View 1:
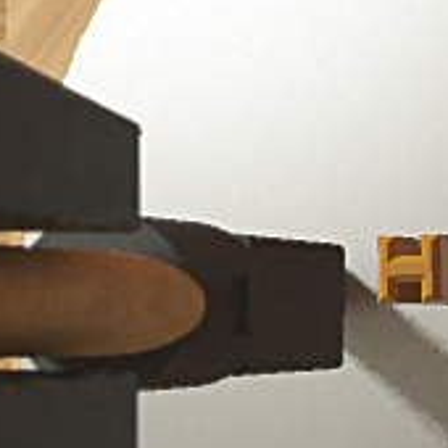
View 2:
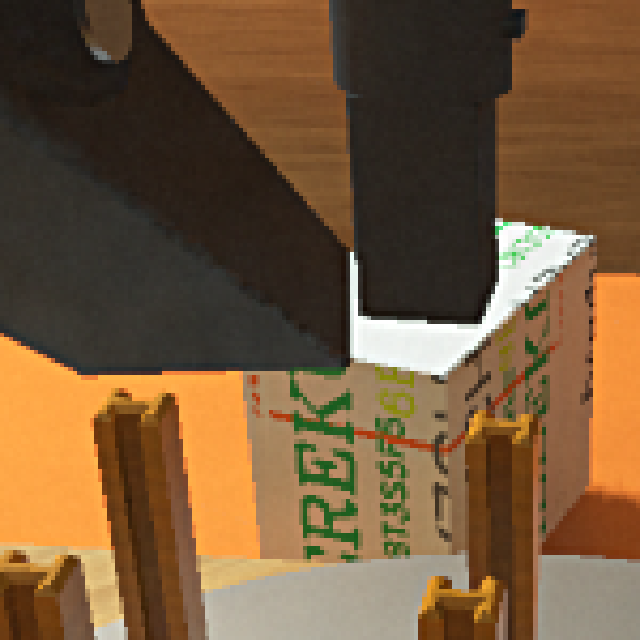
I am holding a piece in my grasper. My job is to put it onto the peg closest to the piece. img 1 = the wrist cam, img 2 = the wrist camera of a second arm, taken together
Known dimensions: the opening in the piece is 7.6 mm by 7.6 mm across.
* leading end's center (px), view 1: (288, 305)
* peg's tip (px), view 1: (406, 268)
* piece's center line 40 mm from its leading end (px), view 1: (55, 302)
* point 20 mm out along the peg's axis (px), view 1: (327, 262)
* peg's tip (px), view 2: (503, 423)
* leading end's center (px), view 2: (430, 299)
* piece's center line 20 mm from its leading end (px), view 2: (423, 85)
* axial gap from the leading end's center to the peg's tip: 0.0143 m
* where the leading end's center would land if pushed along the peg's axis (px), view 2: (434, 435)
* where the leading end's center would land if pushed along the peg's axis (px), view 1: (347, 306)
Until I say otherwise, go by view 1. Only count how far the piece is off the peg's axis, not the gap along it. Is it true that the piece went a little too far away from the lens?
Yes
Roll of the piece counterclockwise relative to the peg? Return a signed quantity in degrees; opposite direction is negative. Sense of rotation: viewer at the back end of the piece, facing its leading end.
-2
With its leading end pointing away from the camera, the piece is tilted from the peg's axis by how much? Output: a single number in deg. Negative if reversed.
0
